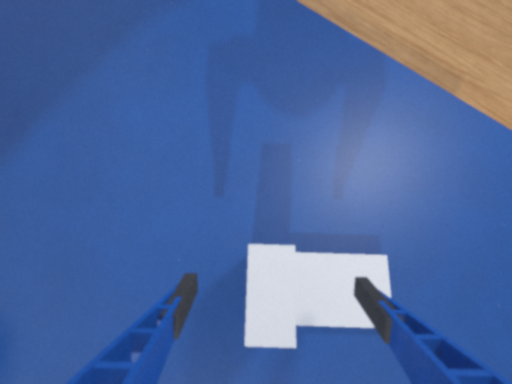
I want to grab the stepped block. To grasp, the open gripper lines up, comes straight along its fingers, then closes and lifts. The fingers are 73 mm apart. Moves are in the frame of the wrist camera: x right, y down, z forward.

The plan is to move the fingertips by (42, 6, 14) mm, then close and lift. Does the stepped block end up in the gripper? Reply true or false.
false

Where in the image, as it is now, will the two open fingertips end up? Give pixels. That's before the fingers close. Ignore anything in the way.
(285, 286) and (425, 288)

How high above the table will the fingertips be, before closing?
31 mm

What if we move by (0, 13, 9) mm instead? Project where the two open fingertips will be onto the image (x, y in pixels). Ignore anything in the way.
(201, 302) and (346, 305)

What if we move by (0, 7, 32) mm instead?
(209, 275) and (333, 277)

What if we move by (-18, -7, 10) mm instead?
(165, 262) and (310, 265)

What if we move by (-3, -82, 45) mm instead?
(209, 130) and (323, 132)

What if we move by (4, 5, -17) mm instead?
(197, 309) and (377, 313)

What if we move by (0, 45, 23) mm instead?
(206, 349) and (338, 352)

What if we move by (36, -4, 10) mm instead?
(272, 267) and (416, 270)
